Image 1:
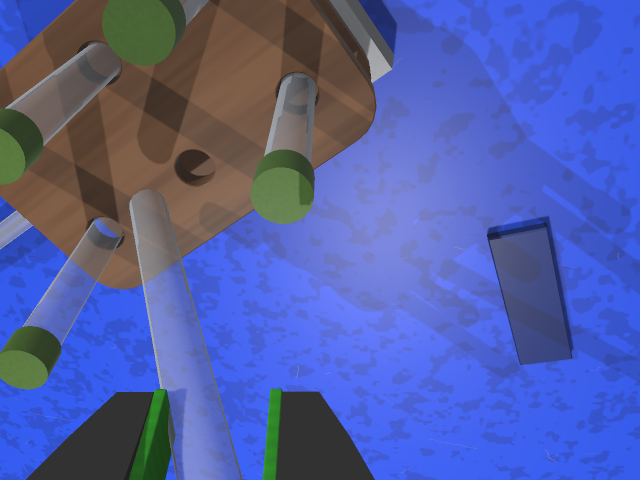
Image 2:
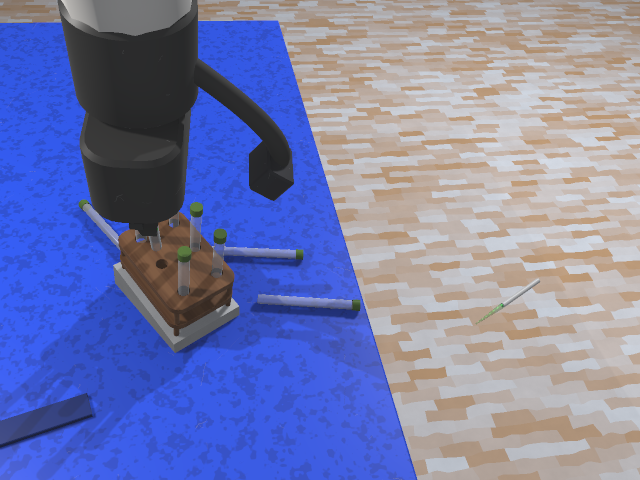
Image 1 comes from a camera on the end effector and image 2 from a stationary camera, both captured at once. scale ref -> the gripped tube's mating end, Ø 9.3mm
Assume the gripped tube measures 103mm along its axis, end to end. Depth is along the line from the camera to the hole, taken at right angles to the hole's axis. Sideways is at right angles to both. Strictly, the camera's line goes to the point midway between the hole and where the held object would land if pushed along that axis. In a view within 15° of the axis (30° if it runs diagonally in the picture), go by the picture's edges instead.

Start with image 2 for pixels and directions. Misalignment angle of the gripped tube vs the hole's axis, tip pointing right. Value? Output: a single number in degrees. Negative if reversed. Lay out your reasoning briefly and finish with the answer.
Tip at (156, 246)
20 mm back along its center line: (155, 239)
If it were straight, that would be at (156, 232)
The difference has a component of 1.1 px left
At about 1.18 px/mm, that's 1.1 / 1.18 = 0.9 mm
Its rear end leans asin(0.9 / 20) = 3° that way, so its tip points right
=> 3
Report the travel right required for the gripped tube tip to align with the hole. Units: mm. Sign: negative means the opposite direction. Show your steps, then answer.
Tip at (156, 246), hole at (161, 263)
Gap along the axis ≈ 10.7 mm
Pushed straight in, it lands at (156, 253)
Its miss has a component of 4.8 px left
Scale that way ≈ 1.13 px/mm
Offset = 4.8 / 1.13 = 4.2 mm
=> 4.2
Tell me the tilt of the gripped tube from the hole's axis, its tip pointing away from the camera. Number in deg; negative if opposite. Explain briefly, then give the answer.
If it were straight, the gripped tube would be seen about 38° from end-on
It's seen about 19° from end-on
Its rear end leans 38 - 19 = 19° towards the camera, so its tip points away from the camera
=> 19
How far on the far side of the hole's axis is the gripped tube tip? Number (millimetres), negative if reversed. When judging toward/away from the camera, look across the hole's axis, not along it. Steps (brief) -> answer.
Image 2: tip at (156, 246), hole at (161, 263)
Image 1: tip at (147, 204), hole at (194, 168)
Let g be the gap along the axis, d the offset away from image 2's camera, and s the offset to the right in image 2
s ≈ -4.3 mm
In image 2 it looks 15.7 mm out along the axis: 0.6 g + 0.8 d = 15.7
In image 1 it looks -7.3 mm across the axis (right is positive): -0.84 d - 0.55 s = -7.3
Solving: g = 10.8 mm, d = 11.5 mm
=> 11.5
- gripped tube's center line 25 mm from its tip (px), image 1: (158, 253)
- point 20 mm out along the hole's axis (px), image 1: (179, 202)
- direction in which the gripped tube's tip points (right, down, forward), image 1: [-0.33, -0.50, 0.80]
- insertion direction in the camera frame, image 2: [-0.18, 0.63, 0.76]
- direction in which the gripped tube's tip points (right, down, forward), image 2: [-0.18, 0.32, 0.93]
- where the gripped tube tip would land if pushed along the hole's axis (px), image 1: (157, 185)
